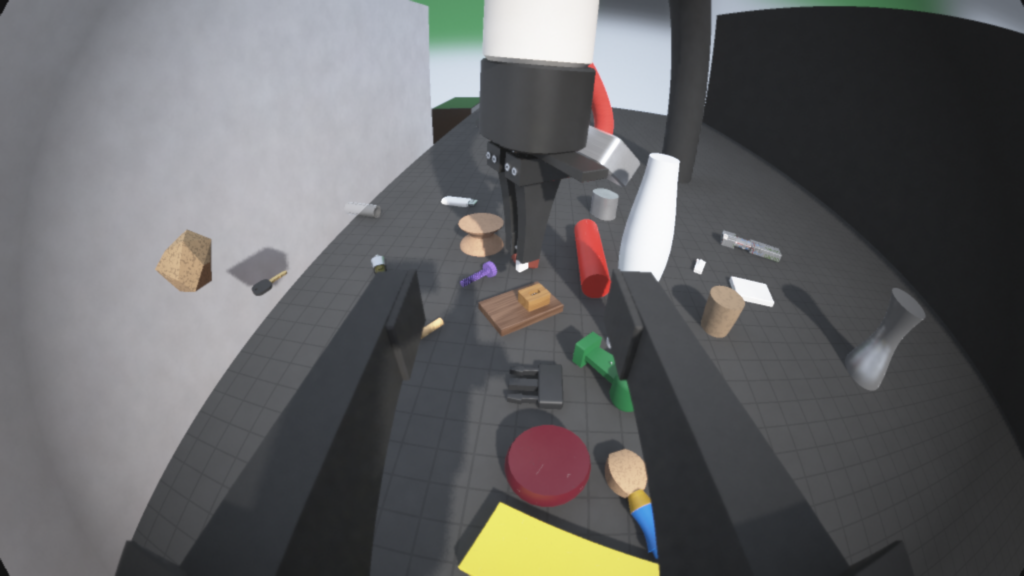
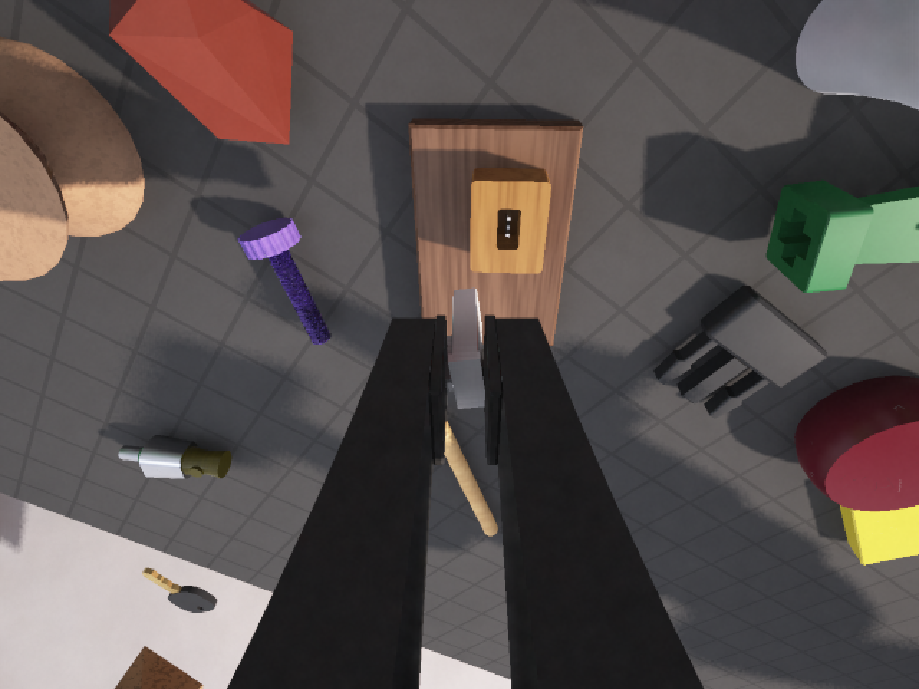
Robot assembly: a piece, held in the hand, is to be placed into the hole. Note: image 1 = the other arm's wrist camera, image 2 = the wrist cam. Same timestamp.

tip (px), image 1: (521, 268)
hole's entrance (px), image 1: (534, 292)
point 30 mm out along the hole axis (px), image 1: (536, 261)
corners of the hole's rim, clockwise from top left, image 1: (527, 292), (537, 288), (541, 292), (531, 295)
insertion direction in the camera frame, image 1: [-0.02, 0.80, 0.60]
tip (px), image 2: (467, 307)
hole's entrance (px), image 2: (508, 230)
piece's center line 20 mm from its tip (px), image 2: (468, 375)
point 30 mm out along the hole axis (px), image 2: (511, 298)
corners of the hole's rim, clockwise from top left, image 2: (497, 208), (521, 209), (518, 250), (496, 249)
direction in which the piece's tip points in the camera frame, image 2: [0.00, -0.62, 0.79]
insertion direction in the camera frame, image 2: [0.06, -0.58, 0.81]
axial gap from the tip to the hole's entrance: 20.7 mm
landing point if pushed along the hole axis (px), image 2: (472, 260)
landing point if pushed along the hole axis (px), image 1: (521, 290)
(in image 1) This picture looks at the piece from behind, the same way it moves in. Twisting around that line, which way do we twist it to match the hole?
Clockwise.
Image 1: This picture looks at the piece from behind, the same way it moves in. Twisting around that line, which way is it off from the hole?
Counterclockwise.
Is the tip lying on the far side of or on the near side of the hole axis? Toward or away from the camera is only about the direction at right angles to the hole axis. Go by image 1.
far side
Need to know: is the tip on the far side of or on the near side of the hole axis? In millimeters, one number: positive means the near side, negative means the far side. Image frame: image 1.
-2.1
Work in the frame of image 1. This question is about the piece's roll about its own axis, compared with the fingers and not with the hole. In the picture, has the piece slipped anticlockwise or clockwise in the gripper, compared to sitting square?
anticlockwise
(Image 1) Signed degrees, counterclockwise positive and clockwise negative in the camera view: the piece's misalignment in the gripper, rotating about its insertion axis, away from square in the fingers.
8°
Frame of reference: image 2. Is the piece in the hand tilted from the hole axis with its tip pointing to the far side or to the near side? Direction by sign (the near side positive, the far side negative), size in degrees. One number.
2
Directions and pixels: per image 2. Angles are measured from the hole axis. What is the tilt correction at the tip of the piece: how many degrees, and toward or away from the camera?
2° away from the camera
